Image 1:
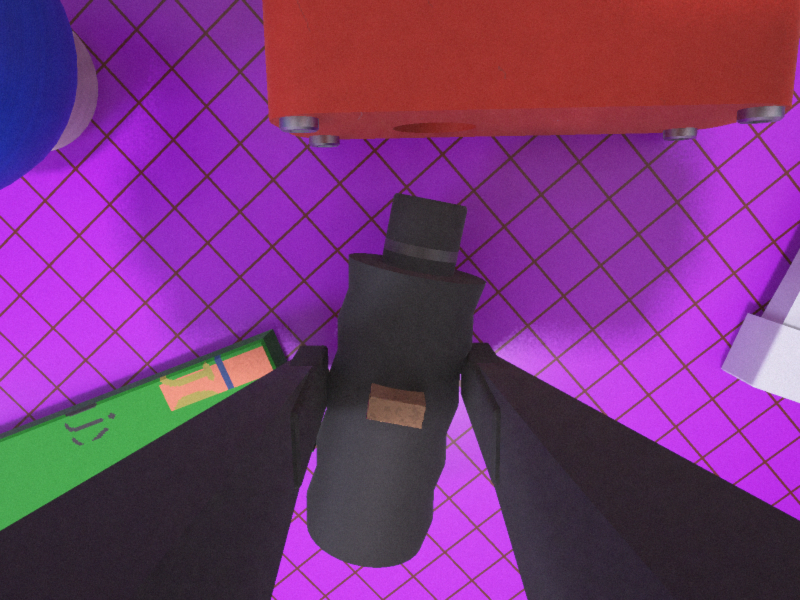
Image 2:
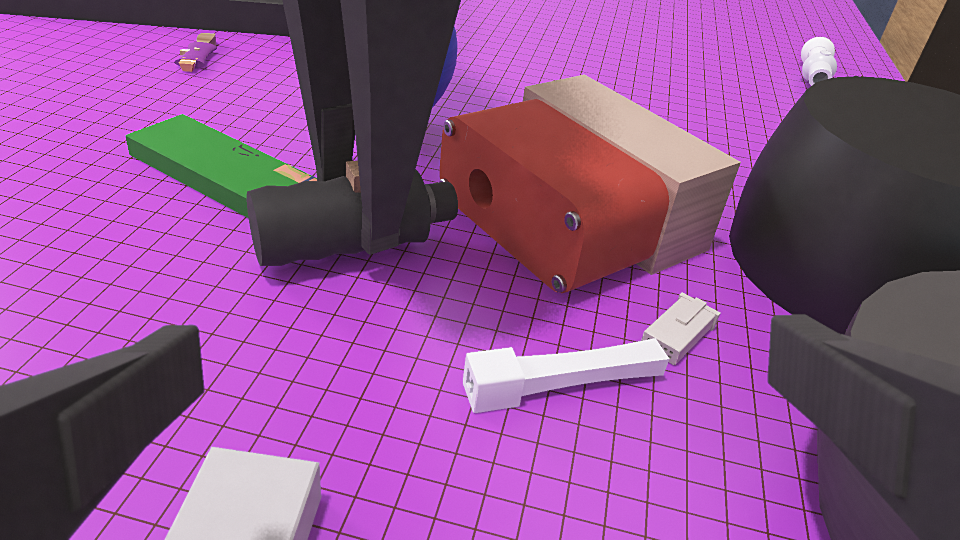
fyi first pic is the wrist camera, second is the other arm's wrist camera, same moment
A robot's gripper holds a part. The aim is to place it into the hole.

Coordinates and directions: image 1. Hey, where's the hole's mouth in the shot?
[434, 128]
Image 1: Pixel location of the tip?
[431, 199]
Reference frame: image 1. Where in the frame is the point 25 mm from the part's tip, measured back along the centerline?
[405, 327]
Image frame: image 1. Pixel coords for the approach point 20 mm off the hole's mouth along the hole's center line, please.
[434, 239]
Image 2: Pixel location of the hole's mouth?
[480, 188]
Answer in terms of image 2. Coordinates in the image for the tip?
[451, 200]
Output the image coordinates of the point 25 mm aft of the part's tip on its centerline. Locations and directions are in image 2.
[384, 210]
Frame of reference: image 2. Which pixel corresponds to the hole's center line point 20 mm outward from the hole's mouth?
[435, 201]
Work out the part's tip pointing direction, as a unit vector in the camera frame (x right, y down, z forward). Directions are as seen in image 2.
[0.91, -0.17, 0.39]
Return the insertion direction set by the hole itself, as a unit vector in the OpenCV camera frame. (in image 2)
[0.80, -0.29, 0.52]
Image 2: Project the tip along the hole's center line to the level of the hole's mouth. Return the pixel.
[479, 192]
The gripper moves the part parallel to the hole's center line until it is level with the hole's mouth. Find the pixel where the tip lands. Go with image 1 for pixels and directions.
[430, 129]
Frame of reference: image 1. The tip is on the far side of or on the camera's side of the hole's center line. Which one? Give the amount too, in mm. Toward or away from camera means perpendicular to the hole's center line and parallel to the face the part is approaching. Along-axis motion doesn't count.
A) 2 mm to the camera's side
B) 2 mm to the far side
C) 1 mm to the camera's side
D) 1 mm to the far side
B
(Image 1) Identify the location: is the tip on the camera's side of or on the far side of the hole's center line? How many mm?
2 mm to the far side
